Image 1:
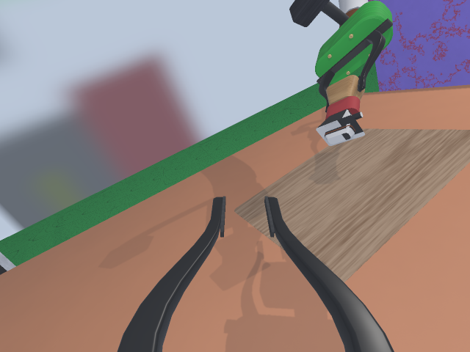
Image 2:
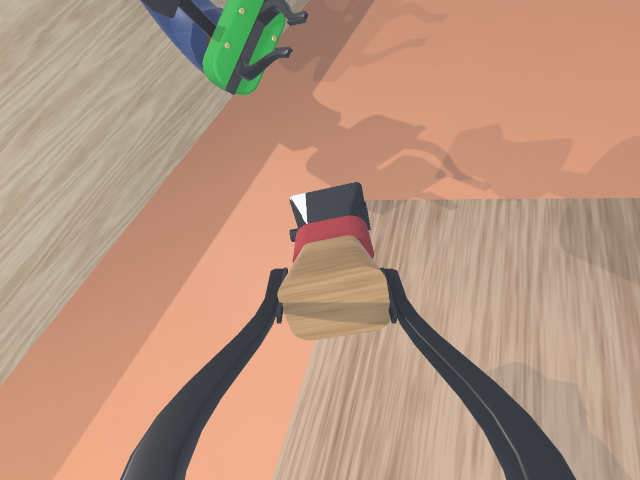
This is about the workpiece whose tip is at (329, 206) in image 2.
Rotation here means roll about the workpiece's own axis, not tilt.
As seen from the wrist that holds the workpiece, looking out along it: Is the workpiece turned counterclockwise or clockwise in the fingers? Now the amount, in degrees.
13° counterclockwise
